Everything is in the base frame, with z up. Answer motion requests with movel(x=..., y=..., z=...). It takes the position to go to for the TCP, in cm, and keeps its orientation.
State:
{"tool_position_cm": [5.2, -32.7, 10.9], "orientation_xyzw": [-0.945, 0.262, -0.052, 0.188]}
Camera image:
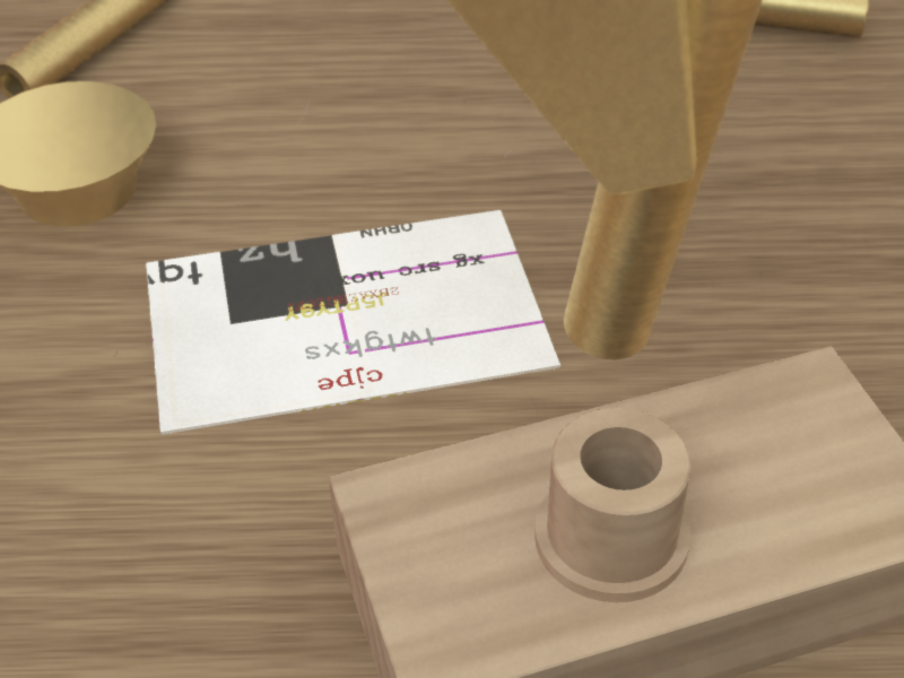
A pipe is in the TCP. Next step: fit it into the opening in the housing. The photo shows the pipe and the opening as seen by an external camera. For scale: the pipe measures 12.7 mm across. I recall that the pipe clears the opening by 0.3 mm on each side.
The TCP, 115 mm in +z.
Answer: movel(x=5.2, y=-32.7, z=22.4)
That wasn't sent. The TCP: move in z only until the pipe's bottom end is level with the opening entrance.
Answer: movel(x=5.2, y=-32.7, z=8.0)
